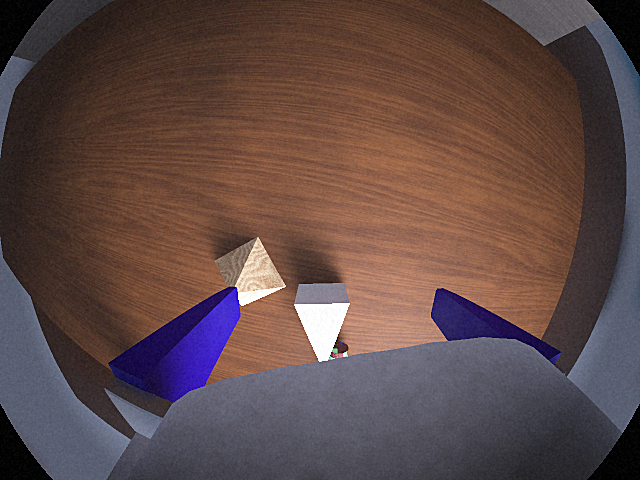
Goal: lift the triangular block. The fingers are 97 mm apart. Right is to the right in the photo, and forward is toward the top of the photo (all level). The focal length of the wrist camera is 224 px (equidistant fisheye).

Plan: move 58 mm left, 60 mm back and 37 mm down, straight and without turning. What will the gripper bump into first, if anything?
The triangular block

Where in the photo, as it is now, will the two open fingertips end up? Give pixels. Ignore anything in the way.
(199, 340) and (320, 352)

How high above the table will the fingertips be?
28 mm

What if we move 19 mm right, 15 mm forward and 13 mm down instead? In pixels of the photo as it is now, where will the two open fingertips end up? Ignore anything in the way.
(280, 264) and (455, 264)
